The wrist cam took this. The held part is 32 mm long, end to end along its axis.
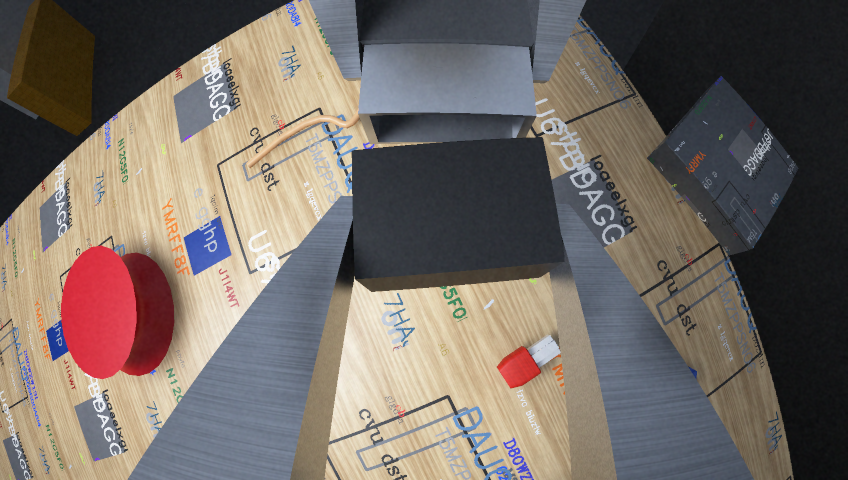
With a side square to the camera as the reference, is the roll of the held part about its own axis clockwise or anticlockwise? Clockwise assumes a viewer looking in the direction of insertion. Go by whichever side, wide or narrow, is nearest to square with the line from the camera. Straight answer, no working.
clockwise

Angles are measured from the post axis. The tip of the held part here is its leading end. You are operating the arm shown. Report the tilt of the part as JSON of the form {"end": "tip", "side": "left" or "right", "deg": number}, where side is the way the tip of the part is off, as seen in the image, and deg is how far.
{"end": "tip", "side": "left", "deg": 5}

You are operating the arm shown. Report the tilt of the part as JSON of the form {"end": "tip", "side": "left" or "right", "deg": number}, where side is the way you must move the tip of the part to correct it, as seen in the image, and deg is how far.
{"end": "tip", "side": "right", "deg": 5}

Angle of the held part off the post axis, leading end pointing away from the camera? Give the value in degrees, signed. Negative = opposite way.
+5

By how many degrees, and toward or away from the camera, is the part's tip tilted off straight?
5 degrees, away from the camera.

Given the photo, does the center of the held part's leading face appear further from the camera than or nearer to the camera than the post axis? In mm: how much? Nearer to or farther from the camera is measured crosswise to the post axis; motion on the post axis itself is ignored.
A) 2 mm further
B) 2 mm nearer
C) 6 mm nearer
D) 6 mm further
D

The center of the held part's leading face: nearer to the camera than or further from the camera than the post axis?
further

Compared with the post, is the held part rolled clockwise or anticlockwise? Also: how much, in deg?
0°

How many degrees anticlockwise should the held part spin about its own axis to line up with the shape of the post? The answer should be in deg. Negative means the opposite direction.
0

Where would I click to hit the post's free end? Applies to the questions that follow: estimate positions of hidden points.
(446, 129)

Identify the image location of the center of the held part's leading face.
(447, 161)

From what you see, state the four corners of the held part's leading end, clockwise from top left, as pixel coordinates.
(351, 149), (542, 136), (524, 173), (366, 185)

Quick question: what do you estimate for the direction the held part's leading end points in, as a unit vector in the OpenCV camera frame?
[-0.08, -0.97, 0.25]

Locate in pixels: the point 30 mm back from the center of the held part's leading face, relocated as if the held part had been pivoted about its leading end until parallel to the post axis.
(447, 274)
